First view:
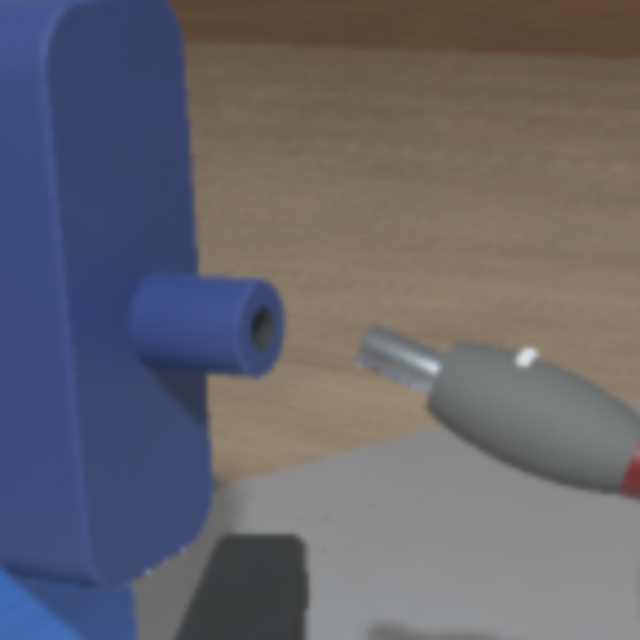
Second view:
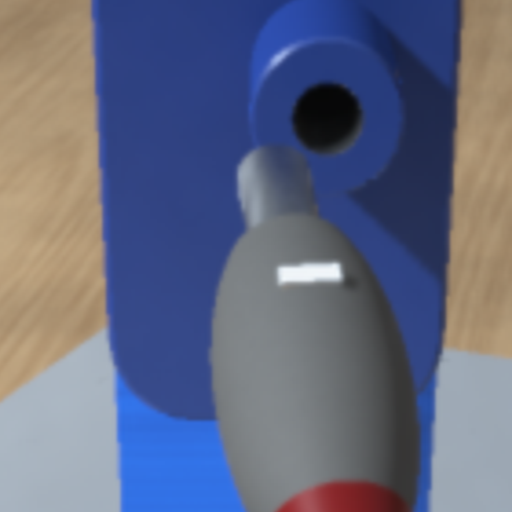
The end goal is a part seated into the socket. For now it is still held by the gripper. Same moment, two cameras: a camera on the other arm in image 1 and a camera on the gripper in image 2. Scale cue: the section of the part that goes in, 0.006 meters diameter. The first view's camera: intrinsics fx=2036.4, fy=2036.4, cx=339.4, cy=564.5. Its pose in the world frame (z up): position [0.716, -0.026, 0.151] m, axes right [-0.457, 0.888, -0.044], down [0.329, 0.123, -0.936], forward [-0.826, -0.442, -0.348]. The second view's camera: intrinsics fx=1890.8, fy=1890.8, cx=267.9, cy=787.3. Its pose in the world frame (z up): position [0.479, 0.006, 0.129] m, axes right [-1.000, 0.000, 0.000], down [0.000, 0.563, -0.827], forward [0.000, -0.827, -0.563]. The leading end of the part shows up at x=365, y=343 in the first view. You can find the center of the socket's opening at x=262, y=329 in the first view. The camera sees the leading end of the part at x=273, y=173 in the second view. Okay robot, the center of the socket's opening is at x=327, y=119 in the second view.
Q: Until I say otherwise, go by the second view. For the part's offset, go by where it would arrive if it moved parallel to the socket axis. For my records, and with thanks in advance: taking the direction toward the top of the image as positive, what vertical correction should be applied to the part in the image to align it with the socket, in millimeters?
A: -0.6 mm
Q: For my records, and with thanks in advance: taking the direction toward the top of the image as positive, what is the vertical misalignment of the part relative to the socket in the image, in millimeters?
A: +0.6 mm
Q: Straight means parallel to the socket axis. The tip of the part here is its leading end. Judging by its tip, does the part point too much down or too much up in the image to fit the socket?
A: up
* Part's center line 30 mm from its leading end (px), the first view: x=569, y=431
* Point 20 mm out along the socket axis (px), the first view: x=390, y=339
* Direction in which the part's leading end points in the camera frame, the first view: [-0.89, -0.41, 0.19]
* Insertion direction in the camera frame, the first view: [-0.89, -0.12, 0.44]
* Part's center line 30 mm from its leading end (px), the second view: x=321, y=437
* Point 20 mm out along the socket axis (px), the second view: x=334, y=186
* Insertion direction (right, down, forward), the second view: [0.00, -0.56, 0.83]
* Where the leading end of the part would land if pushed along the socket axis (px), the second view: x=272, y=111
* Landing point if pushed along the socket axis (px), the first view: x=245, y=333
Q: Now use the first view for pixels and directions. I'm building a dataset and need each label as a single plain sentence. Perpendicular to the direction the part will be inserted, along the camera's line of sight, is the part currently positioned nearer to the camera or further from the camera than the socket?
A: It is positioned nearer to the camera.
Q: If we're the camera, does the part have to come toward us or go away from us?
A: away from us
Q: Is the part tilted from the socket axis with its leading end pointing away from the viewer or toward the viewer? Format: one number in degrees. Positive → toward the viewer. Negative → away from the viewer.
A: 13
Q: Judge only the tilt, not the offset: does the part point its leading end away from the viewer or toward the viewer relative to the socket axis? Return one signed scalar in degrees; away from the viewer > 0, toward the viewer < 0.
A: -13
